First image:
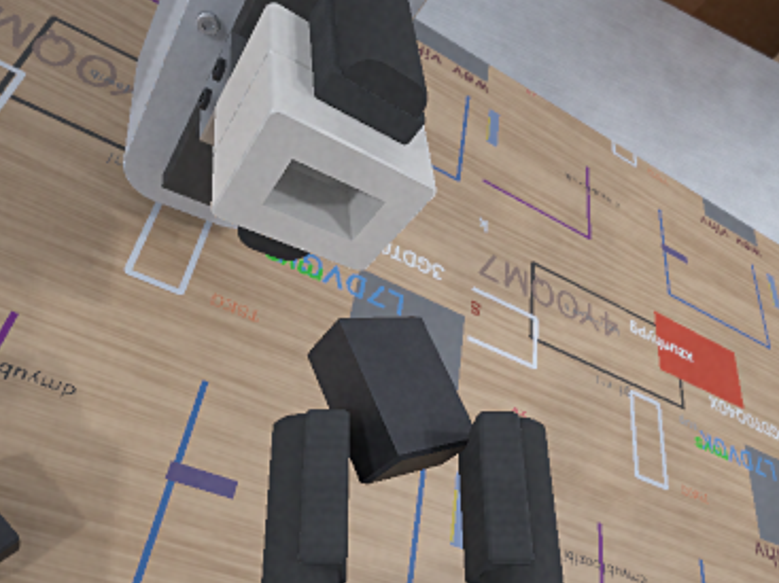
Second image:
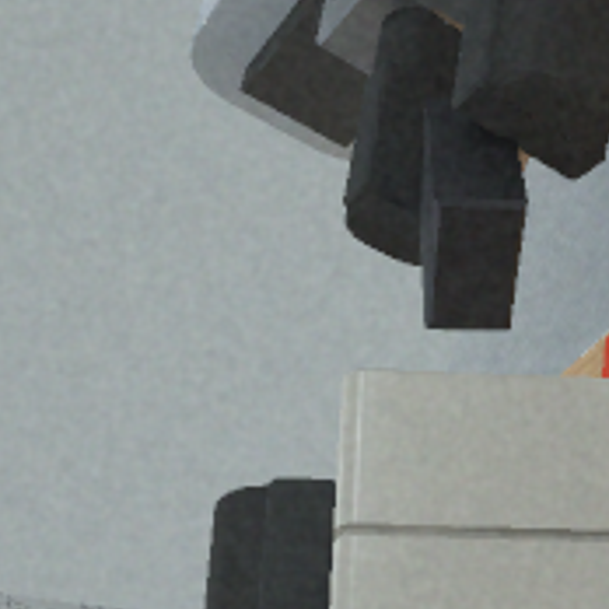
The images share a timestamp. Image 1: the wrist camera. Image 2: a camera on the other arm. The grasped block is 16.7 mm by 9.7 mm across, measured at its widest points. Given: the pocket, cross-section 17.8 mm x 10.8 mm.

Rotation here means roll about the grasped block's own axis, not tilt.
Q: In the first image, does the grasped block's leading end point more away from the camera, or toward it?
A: Away
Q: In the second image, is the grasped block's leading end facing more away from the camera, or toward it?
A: Toward
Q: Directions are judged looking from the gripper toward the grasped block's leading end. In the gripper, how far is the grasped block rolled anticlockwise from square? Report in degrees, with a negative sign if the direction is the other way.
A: -33.8
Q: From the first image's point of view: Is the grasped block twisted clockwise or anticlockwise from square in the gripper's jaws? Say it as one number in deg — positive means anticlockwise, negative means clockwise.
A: -33.8
